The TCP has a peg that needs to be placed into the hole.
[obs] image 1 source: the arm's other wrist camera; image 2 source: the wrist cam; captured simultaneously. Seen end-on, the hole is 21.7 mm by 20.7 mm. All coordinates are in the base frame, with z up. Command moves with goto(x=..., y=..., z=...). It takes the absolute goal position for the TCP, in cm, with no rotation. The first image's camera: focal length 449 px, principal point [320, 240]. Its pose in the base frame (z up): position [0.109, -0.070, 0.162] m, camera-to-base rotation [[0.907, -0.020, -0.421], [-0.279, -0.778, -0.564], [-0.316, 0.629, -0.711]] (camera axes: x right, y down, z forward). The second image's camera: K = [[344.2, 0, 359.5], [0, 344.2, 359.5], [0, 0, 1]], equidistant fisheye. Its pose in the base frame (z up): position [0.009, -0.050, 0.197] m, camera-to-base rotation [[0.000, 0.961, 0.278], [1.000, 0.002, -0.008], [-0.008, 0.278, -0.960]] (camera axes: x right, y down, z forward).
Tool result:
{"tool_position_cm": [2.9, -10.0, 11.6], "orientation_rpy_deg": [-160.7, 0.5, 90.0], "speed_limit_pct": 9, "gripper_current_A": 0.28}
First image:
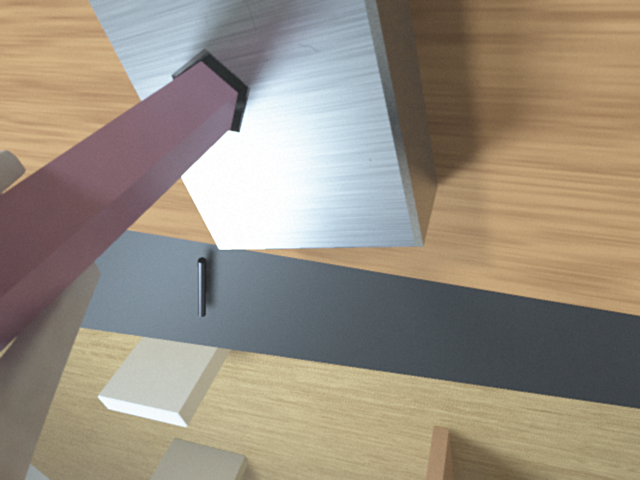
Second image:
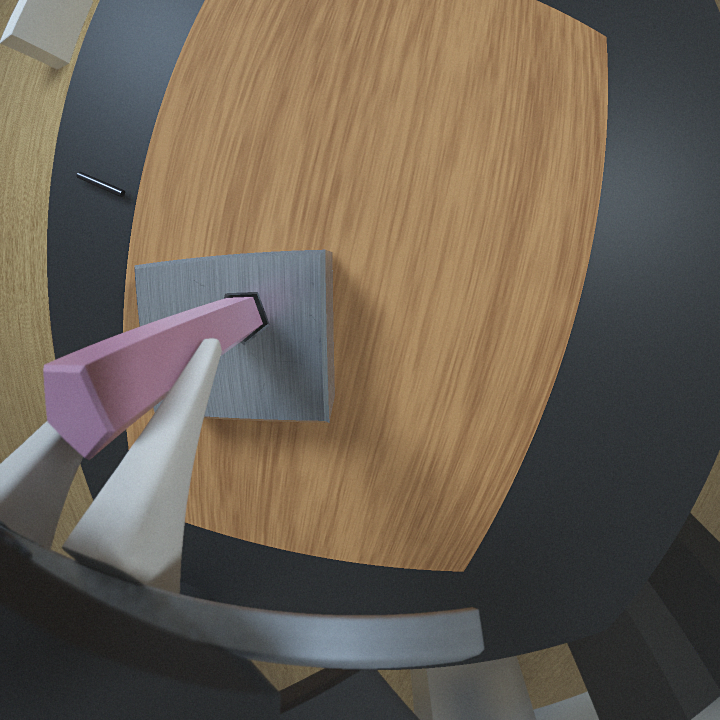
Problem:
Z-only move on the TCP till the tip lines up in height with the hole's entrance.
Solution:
goto(x=2.9, y=-10.0, z=11.5)
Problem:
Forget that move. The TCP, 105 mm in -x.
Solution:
goto(x=-7.6, y=-10.0, z=11.6)
